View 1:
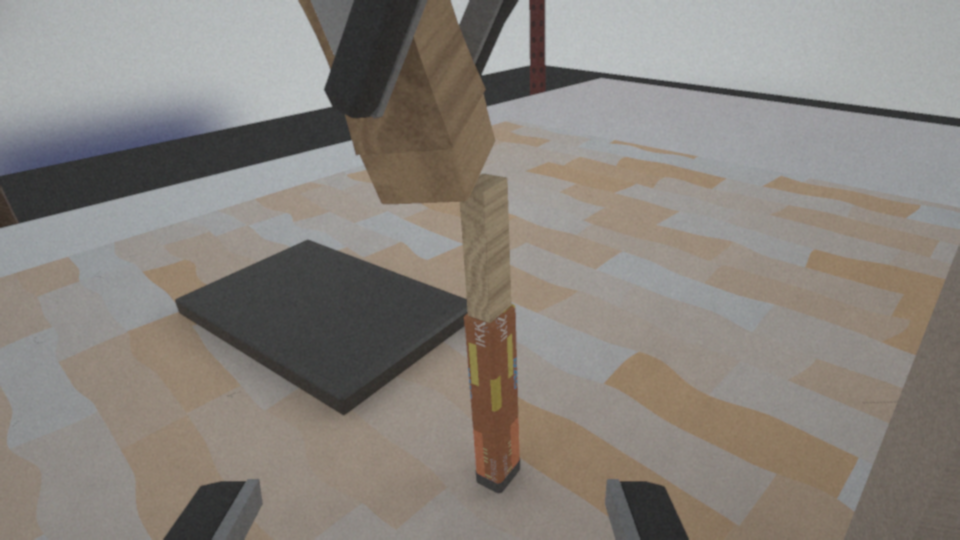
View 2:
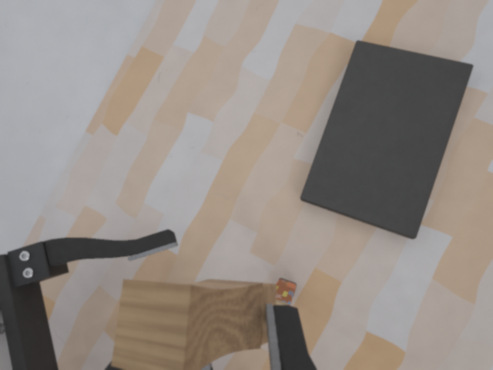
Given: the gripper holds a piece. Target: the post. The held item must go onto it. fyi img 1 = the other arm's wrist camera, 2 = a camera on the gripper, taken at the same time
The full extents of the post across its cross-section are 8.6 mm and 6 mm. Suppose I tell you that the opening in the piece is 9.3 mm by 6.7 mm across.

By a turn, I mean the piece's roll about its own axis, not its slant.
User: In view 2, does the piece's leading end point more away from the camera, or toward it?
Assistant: away

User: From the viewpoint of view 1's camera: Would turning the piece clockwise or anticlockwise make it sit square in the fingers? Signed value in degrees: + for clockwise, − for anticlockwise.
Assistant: -3
